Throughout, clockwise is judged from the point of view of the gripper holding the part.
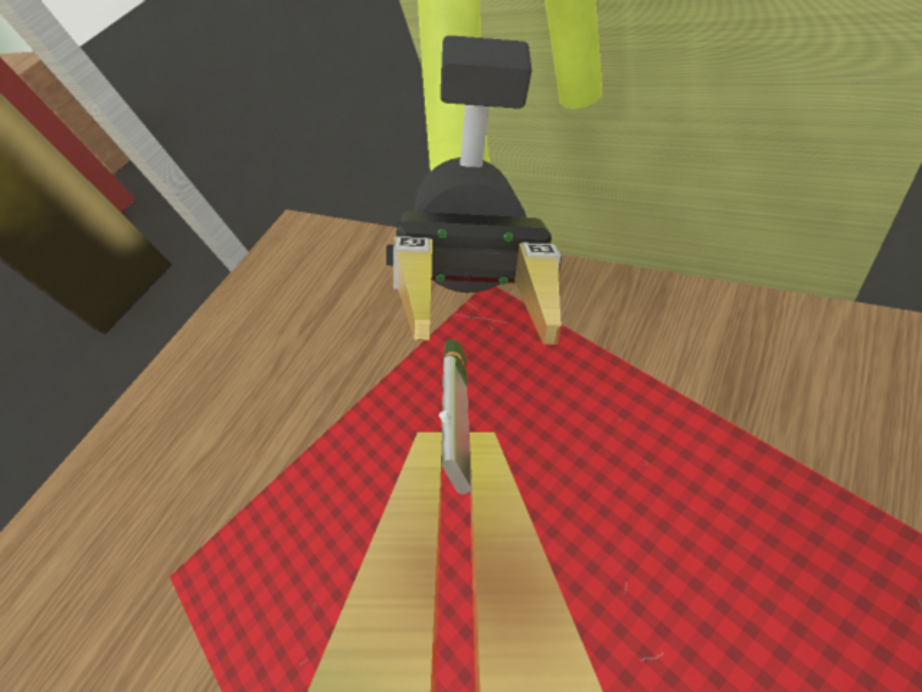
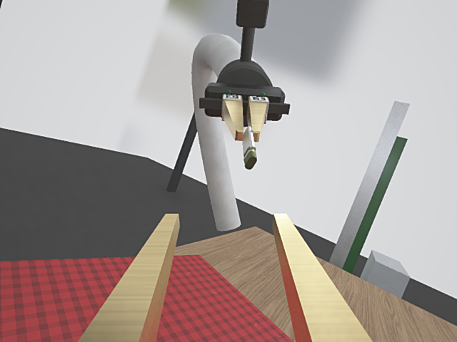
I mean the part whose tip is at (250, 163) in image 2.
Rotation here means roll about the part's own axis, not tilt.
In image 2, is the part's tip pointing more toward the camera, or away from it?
Toward
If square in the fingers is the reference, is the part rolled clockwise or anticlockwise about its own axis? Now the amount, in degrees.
24 degrees anticlockwise
